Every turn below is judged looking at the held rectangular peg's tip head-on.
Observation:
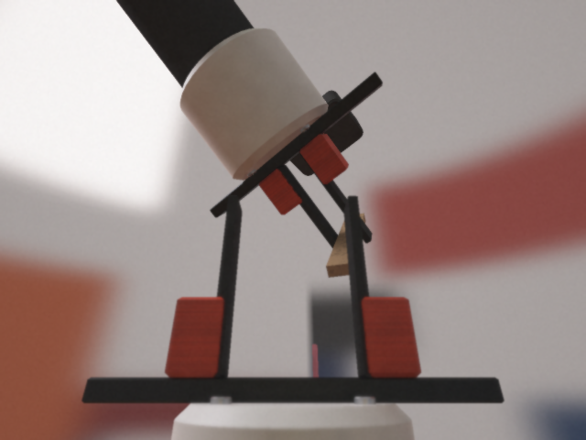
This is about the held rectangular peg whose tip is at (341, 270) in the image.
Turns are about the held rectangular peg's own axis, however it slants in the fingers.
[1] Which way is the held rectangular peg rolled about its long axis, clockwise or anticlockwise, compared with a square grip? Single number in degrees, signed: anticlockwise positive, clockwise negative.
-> -24
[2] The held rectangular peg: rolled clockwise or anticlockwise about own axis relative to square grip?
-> Clockwise
